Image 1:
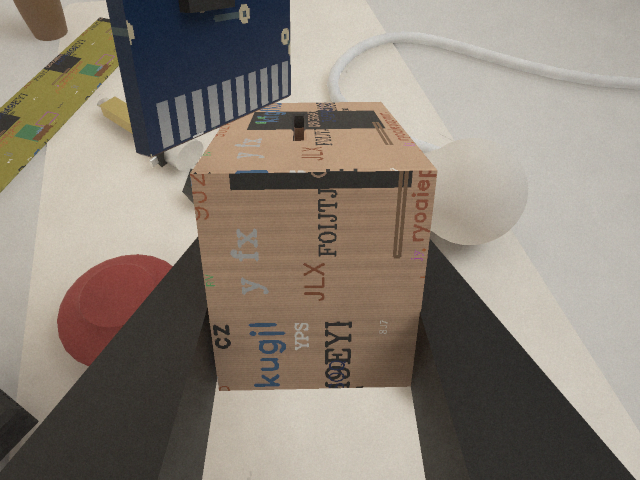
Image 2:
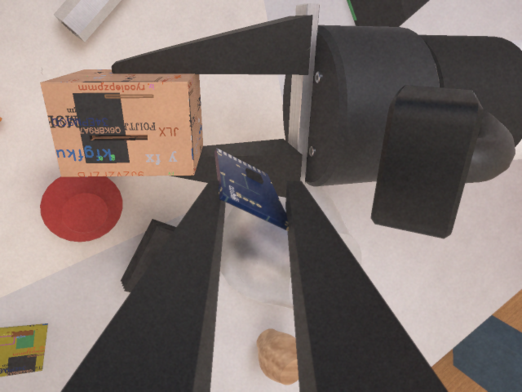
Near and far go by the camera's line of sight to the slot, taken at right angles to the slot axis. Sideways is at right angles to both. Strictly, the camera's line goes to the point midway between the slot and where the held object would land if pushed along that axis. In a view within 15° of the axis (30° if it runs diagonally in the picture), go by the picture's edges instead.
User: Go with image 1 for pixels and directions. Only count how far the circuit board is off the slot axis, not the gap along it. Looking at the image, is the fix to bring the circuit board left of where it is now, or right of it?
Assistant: The fix is to bring it right.
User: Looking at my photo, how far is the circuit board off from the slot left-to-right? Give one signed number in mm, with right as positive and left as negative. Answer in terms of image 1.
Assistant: -9 mm
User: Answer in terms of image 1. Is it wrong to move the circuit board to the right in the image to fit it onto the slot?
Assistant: No
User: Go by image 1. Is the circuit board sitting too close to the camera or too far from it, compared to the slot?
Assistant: Too close
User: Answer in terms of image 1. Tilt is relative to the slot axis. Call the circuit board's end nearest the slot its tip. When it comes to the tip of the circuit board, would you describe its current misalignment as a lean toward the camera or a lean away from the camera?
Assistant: Away
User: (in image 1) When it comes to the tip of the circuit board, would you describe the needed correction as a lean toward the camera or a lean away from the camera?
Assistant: Toward
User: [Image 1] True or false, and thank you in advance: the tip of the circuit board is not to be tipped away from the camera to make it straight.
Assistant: True
